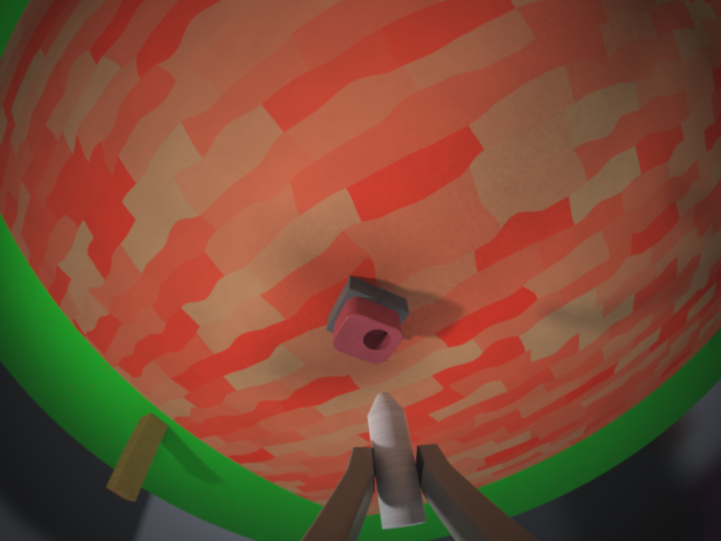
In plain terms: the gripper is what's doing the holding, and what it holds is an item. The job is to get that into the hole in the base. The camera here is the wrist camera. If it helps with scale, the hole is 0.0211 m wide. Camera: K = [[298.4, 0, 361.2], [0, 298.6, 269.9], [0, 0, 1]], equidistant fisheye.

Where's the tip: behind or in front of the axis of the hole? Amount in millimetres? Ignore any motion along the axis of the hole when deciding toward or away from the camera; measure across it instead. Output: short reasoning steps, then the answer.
Tip at [383, 395], hole at [377, 340]
Gap along the axis ≈ 66.6 mm
Pushed straight in, it lands at [378, 321]
Its miss has a component of 18.2 px toward the viewer
Scale that way ≈ 1.04 px/mm
Offset = 18.2 / 1.04 = 17.5 mm
Answer: in front, 17.5 mm
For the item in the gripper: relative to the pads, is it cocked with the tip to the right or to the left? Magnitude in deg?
left, 6°
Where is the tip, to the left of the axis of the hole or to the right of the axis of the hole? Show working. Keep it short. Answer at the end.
Tip at [383, 395], hole at [377, 340]
Gap along the axis ≈ 66.6 mm
Pushed straight in, it lands at [378, 321]
Its miss has a component of 2.2 px to the right
Scale that way ≈ 1.36 px/mm
Offset = 2.2 / 1.36 = 1.6 mm
Answer: right
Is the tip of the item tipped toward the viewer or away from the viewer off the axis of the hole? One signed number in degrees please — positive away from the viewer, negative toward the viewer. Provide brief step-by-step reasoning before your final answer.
Tip at [383, 395]
50 mm back along its center line: [397, 482]
If it were straight, that would be at [388, 478]
The difference has a component of 6.7 px away from the viewer
At about 0.74 px/mm, that's 6.7 / 0.74 = 9.1 mm
Its tail end leans asin(9.1 / 50) = 10° that way, so its tip points toward the viewer
Answer: -10
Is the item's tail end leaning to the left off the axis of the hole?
no
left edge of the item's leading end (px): [376, 396]
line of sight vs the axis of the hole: 41°
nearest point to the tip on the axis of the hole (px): [381, 413]
